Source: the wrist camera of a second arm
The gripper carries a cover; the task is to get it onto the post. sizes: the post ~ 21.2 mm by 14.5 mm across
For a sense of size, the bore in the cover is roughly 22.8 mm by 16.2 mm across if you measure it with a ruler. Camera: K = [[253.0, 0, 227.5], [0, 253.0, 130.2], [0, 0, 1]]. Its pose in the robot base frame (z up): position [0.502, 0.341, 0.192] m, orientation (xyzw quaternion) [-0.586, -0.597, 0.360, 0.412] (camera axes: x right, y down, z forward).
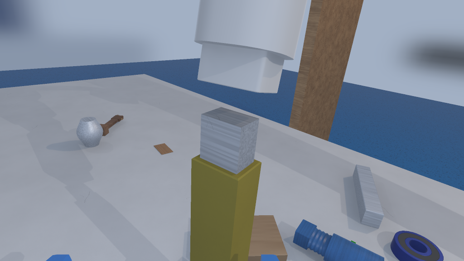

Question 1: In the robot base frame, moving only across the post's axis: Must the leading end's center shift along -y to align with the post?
Yes

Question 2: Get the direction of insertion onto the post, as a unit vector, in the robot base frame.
[0.00, 0.00, -1.00]

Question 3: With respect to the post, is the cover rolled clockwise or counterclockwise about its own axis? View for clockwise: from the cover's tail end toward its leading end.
Counterclockwise

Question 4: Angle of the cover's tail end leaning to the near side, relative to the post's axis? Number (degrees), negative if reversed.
-10

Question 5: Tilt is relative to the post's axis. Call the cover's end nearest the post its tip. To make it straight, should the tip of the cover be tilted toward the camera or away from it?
The tip should be tilted 10° away from the camera.

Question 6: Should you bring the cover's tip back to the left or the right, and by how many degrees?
The right, 5°

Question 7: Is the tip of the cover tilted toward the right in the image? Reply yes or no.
no

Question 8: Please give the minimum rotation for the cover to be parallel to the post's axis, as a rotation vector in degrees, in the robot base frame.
[6, 10, 0]

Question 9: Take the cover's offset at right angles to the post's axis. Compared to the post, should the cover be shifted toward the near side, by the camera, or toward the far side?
Toward the near side, 3.3 mm.

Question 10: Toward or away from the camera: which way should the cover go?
Toward the camera

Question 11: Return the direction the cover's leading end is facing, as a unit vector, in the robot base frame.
[0.17, -0.11, -0.98]

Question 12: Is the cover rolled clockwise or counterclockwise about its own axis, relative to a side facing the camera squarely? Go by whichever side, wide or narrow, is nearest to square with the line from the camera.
Clockwise

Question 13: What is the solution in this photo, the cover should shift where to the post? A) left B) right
A

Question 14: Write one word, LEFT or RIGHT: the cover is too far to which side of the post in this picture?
RIGHT

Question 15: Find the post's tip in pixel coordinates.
(230, 116)

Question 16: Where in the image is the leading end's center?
(238, 86)

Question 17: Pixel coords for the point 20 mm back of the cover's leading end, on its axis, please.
(246, 38)

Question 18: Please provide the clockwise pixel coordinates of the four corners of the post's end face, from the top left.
(201, 114), (221, 107), (259, 118), (241, 127)

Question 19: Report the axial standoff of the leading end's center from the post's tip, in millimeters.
12.6

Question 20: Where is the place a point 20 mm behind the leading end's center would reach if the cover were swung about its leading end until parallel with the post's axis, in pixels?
(242, 37)

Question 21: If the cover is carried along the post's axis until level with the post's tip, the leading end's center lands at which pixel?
(235, 114)
